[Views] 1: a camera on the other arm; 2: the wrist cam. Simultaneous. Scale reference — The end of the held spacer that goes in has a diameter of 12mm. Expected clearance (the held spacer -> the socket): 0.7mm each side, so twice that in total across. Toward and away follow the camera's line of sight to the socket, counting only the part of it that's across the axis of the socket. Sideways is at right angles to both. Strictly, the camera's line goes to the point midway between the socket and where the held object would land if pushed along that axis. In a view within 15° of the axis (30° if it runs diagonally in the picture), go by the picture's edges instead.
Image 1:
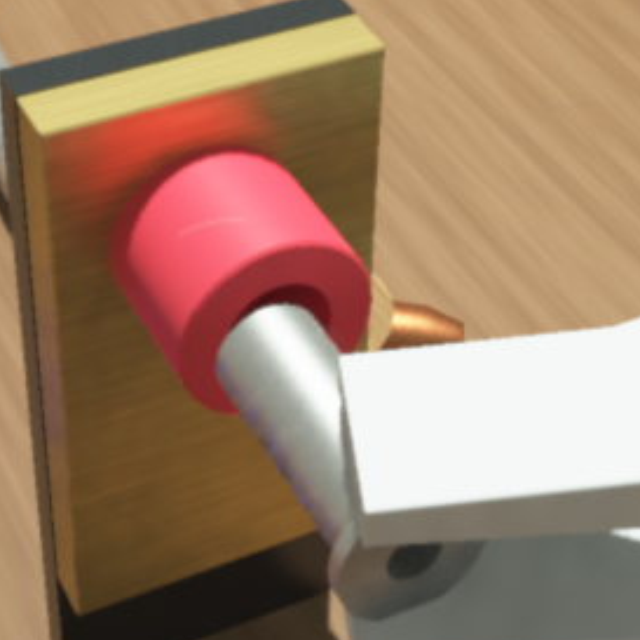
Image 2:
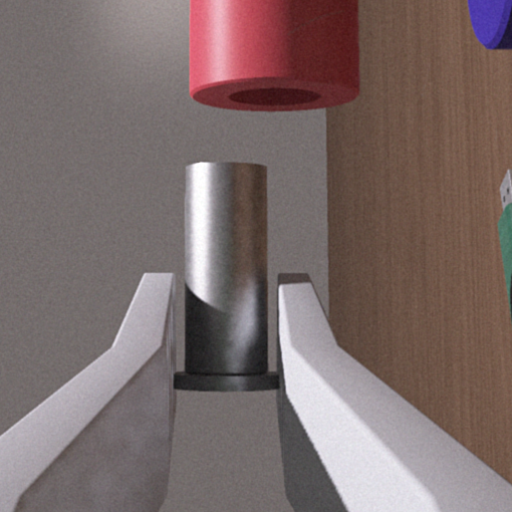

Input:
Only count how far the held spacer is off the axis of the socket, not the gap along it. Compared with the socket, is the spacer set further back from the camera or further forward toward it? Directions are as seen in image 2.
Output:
Further back
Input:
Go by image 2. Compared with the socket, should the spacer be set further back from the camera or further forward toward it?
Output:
Further forward
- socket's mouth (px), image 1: (278, 332)
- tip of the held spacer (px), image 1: (267, 351)
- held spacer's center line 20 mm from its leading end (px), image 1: (356, 475)
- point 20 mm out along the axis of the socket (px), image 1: (362, 446)
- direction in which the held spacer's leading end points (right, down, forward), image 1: [-0.45, -0.54, 0.71]
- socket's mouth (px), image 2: (274, 97)
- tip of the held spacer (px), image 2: (226, 167)
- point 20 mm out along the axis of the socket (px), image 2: (275, 237)
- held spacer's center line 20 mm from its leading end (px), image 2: (226, 305)
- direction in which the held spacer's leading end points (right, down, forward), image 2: [0.00, -0.99, 0.16]
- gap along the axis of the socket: 9.4 mm
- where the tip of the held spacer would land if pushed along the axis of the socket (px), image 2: (226, 104)
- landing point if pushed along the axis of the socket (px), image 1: (230, 299)
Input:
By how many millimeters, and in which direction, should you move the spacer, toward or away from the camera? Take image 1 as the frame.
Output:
8.9 mm away from the camera
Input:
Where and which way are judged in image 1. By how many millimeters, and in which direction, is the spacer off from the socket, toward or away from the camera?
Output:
8.9 mm toward the camera
